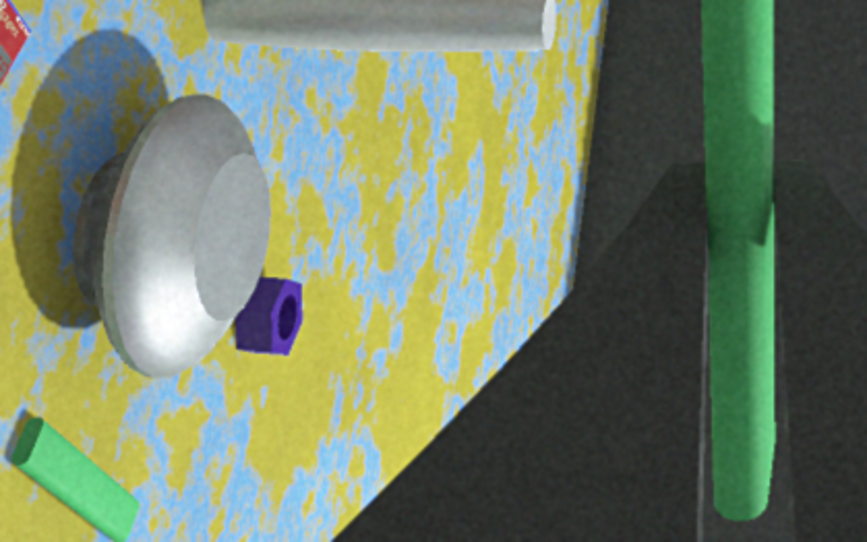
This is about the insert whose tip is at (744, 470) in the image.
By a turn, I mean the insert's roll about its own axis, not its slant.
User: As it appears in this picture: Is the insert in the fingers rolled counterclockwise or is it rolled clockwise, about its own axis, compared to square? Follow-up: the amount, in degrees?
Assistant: Clockwise, 7 degrees
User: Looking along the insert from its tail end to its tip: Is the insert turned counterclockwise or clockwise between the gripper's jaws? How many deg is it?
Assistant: Clockwise, 7 degrees
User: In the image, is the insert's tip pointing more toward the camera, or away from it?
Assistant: Away
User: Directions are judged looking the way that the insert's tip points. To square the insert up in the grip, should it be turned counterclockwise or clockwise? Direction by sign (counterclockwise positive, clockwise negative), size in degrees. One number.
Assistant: 7
